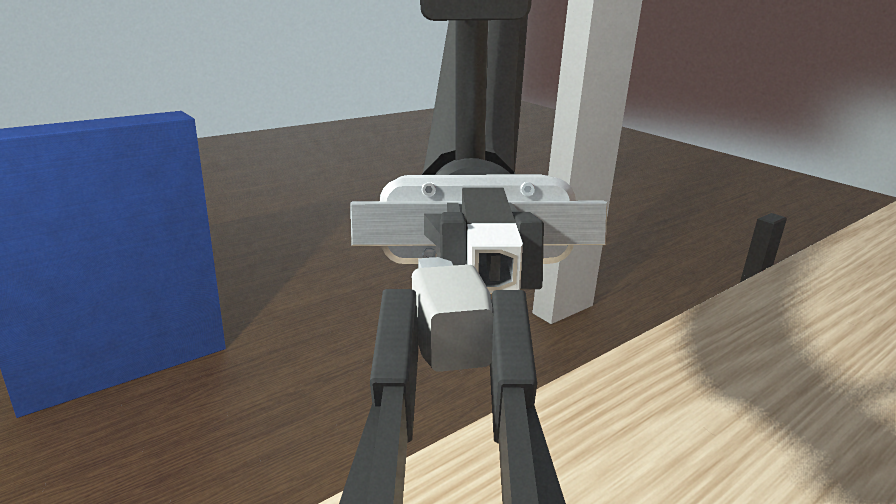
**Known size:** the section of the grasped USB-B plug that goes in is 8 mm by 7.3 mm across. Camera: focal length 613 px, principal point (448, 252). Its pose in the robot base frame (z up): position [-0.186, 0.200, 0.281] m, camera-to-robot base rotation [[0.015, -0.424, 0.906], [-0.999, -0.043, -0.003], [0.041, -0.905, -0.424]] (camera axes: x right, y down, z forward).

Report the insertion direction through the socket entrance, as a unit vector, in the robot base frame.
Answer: [1.00, 0.04, -0.02]

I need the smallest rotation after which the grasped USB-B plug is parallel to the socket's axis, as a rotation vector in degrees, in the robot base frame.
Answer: [0, -3, -9]

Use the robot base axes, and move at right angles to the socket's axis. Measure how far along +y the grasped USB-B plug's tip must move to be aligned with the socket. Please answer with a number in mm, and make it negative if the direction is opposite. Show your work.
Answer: Move right ≈ 13.7 mm, along [0.04, -0.99, 0.15]
Move farther from the camera ≈ 1.8 mm, along [-0.02, -0.15, -0.99]
y: 13.7 × -0.99 + 1.8 × -0.15 = -13.8 mm
Answer: -13.8

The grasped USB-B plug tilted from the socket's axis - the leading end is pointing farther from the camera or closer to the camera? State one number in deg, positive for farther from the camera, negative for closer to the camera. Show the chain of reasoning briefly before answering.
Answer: If it were straight, the grasped USB-B plug would be seen about 26° from end-on
It's seen about 25° from end-on
Its back end leans 26 - 25 = 1° closer to the camera, so its leading end points farther from the camera
Answer: 1

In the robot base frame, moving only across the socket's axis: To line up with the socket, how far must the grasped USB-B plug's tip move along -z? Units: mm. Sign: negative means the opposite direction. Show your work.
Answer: Move right ≈ 13.7 mm, along [0.04, -0.99, 0.15]
Move farther from the camera ≈ 1.8 mm, along [-0.02, -0.15, -0.99]
z: 13.7 × 0.15 + 1.8 × -0.99 = 0.3 mm
Answer: -0.3

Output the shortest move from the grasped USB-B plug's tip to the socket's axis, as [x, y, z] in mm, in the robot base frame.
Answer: [0.5, -13.8, 0.3]

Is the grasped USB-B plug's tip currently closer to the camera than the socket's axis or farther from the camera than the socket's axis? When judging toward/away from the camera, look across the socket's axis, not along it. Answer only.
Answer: closer

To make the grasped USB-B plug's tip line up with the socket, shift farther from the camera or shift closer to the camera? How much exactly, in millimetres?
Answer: 1.8 mm farther

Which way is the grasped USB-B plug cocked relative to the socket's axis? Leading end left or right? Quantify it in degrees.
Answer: 9° left

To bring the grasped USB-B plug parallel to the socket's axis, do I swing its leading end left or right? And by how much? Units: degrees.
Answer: 9° right

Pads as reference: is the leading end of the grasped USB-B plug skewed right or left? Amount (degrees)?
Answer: 11° left

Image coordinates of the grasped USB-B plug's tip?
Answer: (434, 273)

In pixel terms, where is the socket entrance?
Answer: (495, 270)

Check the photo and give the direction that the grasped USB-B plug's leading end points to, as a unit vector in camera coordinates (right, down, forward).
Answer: [-0.18, -0.36, 0.92]

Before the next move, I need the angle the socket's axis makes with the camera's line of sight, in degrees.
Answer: 26

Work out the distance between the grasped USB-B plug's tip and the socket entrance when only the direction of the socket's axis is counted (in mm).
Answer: 2.1

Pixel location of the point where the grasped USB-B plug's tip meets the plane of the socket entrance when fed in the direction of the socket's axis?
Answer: (434, 269)

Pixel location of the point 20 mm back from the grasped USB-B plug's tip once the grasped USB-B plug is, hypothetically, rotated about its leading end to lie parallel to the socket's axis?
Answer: (434, 319)
